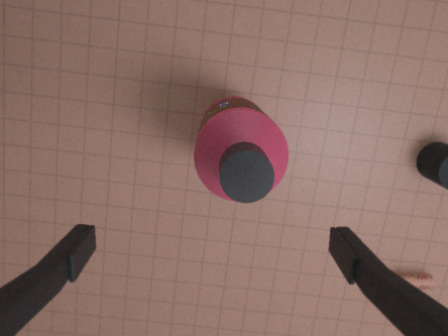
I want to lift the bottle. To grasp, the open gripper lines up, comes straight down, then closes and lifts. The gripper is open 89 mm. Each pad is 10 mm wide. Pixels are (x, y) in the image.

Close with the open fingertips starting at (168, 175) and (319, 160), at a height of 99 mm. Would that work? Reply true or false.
true
